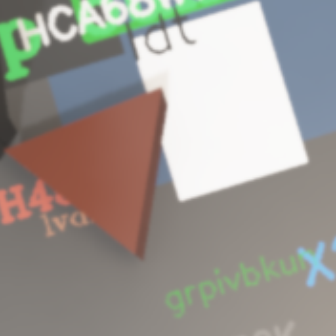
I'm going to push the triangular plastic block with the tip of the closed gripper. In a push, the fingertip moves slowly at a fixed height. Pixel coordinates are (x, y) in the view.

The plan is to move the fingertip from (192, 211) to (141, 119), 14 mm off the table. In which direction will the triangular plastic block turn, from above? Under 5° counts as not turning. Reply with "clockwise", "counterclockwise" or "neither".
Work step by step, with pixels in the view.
In the view, it goes mostly up.
The center of mass is at (105, 170).
The push's line passes right of the center of mass.
Pushing up, right of the center of mass, turns it counterclockwise.
Answer: counterclockwise
